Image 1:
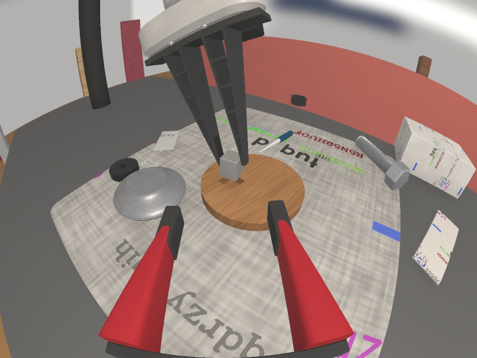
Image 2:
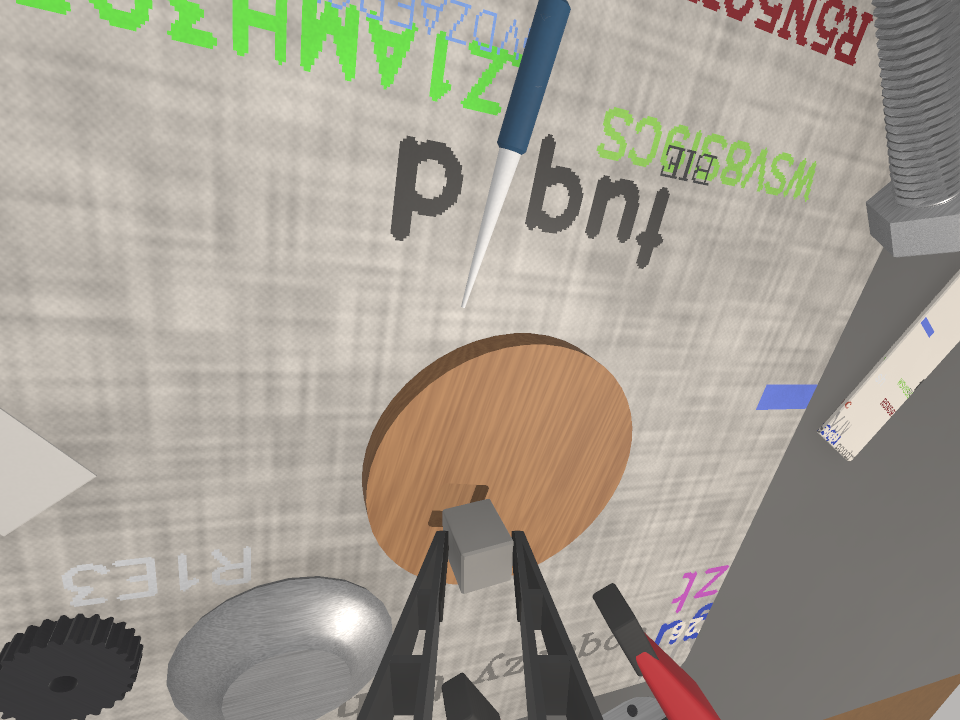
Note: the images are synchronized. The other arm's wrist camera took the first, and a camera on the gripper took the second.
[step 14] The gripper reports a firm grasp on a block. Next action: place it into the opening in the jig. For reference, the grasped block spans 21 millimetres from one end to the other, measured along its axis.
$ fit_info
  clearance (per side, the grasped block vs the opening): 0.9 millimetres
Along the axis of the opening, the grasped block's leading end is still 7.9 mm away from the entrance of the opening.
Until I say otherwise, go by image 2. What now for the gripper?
Roll the block 18 degrees clockwise, as seen from its rear end. Then slide it straight in.
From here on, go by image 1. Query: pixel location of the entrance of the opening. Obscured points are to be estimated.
(231, 180)
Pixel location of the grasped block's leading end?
(231, 174)
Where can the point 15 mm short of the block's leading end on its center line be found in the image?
(232, 161)
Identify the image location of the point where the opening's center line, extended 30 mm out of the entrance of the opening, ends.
(232, 154)
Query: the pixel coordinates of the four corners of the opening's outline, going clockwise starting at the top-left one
(218, 180), (231, 172), (245, 180), (231, 190)
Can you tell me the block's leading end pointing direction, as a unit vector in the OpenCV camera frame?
[-0.03, 0.79, 0.61]
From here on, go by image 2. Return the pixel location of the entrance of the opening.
(458, 505)
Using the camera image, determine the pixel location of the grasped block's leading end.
(466, 521)
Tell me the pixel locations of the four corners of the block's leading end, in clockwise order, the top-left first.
(443, 509), (487, 498), (486, 533), (444, 544)
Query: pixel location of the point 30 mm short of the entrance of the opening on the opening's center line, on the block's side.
(489, 572)
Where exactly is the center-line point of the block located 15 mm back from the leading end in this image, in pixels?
(481, 555)
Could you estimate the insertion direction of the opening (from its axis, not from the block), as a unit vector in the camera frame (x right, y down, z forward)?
[-0.34, -0.41, 0.85]
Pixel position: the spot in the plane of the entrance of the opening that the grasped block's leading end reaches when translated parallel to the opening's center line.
(458, 506)
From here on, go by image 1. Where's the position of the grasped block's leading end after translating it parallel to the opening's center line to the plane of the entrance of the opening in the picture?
(231, 180)
